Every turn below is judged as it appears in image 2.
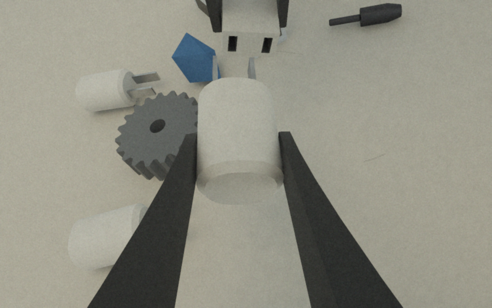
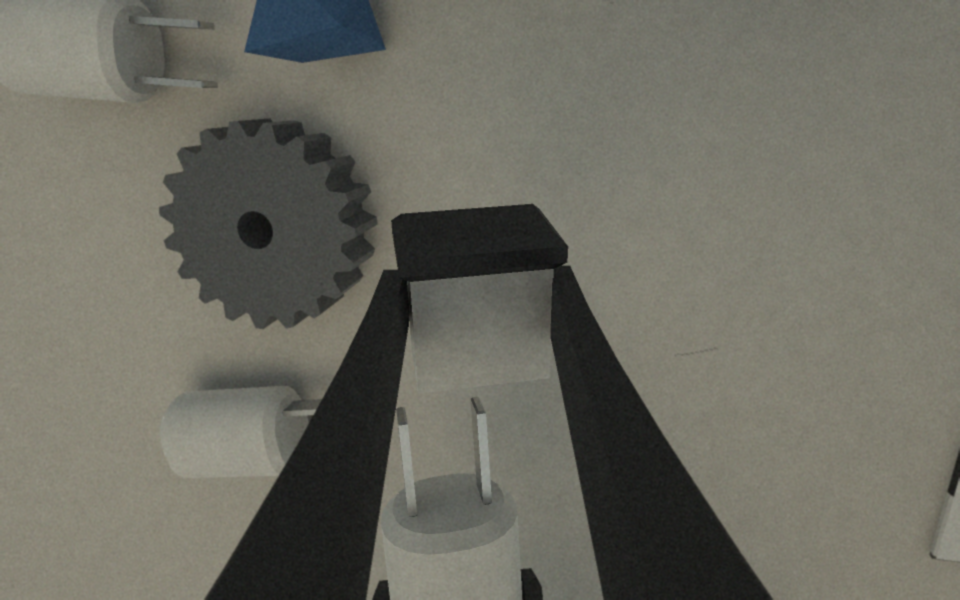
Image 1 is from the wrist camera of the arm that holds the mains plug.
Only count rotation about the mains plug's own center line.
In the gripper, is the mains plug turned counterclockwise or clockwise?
counterclockwise
